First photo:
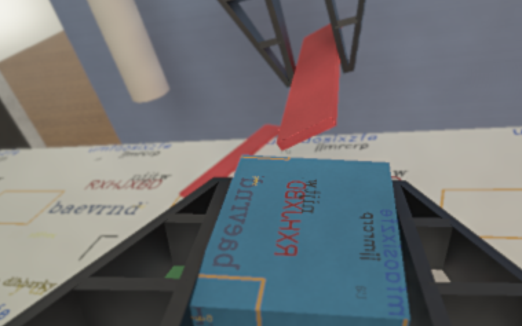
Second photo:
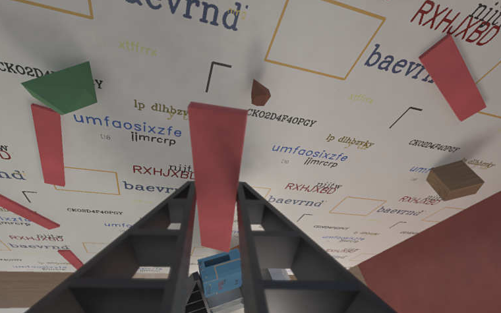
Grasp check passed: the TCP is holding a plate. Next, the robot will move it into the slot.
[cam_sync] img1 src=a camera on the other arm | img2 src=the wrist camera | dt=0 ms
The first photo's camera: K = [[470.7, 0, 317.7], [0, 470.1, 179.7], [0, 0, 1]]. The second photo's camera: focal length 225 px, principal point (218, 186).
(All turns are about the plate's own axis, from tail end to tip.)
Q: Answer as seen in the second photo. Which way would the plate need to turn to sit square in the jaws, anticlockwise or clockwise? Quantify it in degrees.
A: 14 degrees anticlockwise
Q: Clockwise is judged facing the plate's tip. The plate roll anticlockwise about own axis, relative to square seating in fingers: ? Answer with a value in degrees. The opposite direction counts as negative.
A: +14
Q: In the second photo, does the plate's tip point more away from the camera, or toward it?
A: Away
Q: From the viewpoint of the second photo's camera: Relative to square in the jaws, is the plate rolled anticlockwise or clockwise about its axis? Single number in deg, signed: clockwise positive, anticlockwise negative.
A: +14
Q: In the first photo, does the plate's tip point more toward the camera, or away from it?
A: Toward
